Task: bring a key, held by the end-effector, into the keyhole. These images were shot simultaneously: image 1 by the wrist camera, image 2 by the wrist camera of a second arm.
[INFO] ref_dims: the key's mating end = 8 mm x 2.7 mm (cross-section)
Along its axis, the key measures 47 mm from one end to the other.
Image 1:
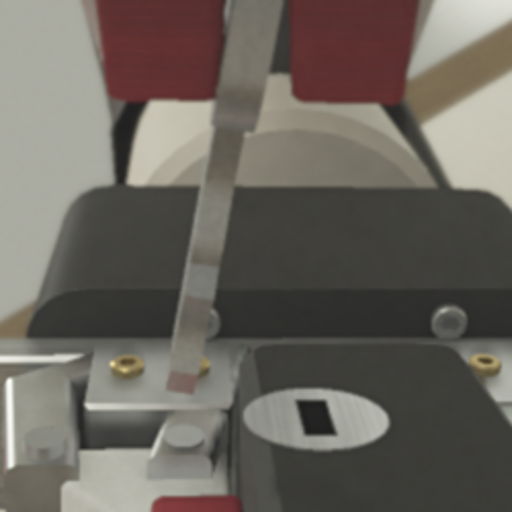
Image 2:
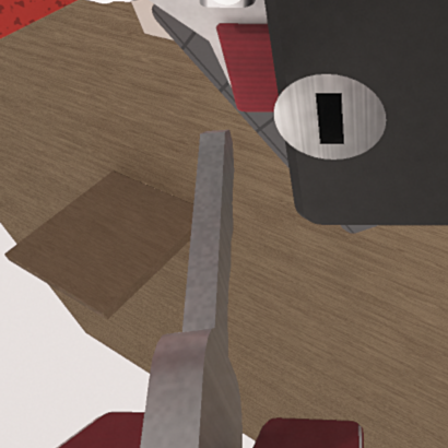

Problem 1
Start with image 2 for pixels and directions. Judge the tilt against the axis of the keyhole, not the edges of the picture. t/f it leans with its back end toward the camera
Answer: false
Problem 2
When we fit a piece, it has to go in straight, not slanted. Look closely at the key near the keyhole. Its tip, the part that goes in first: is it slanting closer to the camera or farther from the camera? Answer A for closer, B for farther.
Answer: A
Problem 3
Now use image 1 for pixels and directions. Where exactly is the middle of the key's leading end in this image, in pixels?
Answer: (179, 386)
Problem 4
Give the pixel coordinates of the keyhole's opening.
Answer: (315, 417)
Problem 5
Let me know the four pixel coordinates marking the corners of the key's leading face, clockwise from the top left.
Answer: (166, 378), (194, 383), (193, 395), (165, 390)
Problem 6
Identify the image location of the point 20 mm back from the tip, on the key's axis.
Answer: (217, 188)
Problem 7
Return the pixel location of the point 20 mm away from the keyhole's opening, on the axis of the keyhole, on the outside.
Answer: (322, 215)
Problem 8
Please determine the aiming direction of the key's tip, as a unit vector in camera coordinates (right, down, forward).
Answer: [-0.19, 0.95, 0.24]
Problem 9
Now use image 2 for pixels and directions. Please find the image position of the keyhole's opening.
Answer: (330, 119)
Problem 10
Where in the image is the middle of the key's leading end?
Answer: (219, 137)
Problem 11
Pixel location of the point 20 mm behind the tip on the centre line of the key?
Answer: (210, 287)
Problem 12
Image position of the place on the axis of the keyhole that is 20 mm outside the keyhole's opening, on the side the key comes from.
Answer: (314, 250)
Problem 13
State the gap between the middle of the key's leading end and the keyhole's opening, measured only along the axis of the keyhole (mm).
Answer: 3.3
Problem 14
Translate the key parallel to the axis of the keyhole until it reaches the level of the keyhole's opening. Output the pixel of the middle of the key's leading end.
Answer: (225, 119)
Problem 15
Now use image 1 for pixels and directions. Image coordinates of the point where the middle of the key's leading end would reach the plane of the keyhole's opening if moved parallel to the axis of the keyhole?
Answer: (179, 419)
